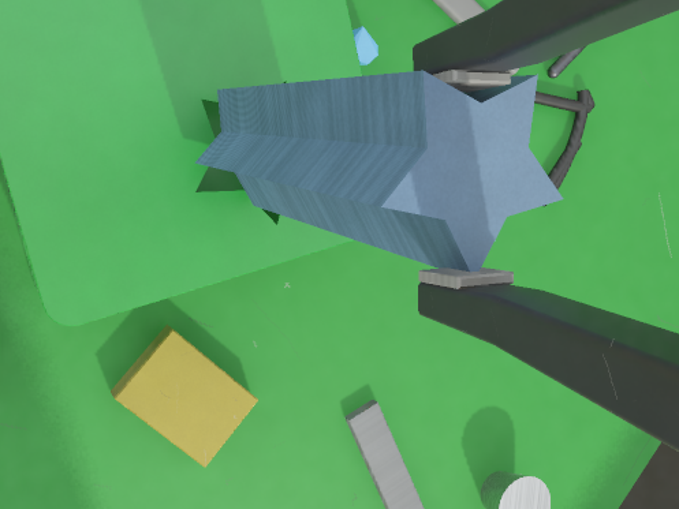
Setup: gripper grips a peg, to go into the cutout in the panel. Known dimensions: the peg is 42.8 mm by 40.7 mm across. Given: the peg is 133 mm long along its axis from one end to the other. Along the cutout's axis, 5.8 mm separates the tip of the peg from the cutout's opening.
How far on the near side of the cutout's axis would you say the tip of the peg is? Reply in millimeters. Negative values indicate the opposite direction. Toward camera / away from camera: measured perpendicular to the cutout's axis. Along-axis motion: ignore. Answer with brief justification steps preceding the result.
Tip at [253, 142], cutout at [259, 151]
Gap along the axis ≈ 5.8 mm
Pushed straight in, it lands at [248, 143]
Its miss has a component of 9.5 px to the near side
Scale that way ≈ 2.63 px/mm
Offset = 9.5 / 2.63 = 3.6 mm
Answer: 3.6

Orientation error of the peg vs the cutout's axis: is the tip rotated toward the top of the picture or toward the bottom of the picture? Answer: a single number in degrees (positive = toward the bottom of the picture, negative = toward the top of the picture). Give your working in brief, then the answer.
Tip at [253, 142]
50 mm back along its center line: [309, 148]
If it were straight, that would be at [306, 133]
The difference has a component of 15.4 px toward the bottom of the picture
At about 3.43 px/mm, that's 15.4 / 3.43 = 4.5 mm
Its tail end leans asin(4.5 / 50) = 5° that way, so its tip points toward the top of the picture
Answer: -5

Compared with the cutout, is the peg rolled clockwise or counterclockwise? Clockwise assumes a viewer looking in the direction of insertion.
Clockwise

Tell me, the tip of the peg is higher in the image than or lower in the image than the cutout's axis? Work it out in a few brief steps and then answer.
Tip at [253, 142], cutout at [259, 151]
Gap along the axis ≈ 5.8 mm
Pushed straight in, it lands at [248, 143]
Its miss has a component of 9.2 px toward the top of the picture
Scale that way ≈ 2.78 px/mm
Offset = 9.2 / 2.78 = 3.3 mm
Answer: Higher
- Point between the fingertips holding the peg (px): [442, 180]
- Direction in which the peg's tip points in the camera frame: [-0.39, -0.13, 0.91]
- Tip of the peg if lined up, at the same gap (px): [264, 150]
